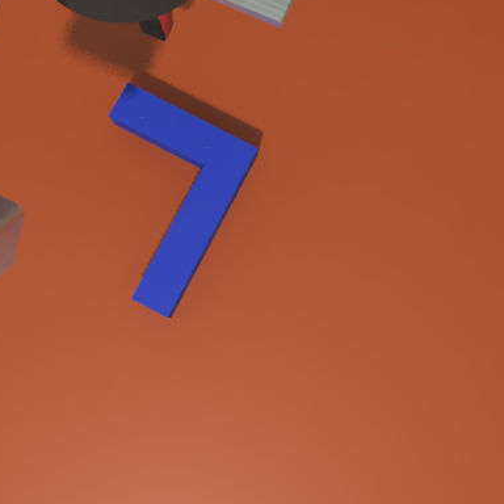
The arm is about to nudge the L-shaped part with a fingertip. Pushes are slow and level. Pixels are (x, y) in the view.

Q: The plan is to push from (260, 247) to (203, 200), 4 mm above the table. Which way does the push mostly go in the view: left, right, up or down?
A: left

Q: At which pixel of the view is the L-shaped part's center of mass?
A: (186, 188)

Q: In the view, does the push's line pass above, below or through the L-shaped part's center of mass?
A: Through it

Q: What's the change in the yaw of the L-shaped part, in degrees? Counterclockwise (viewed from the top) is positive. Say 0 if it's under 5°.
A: 0
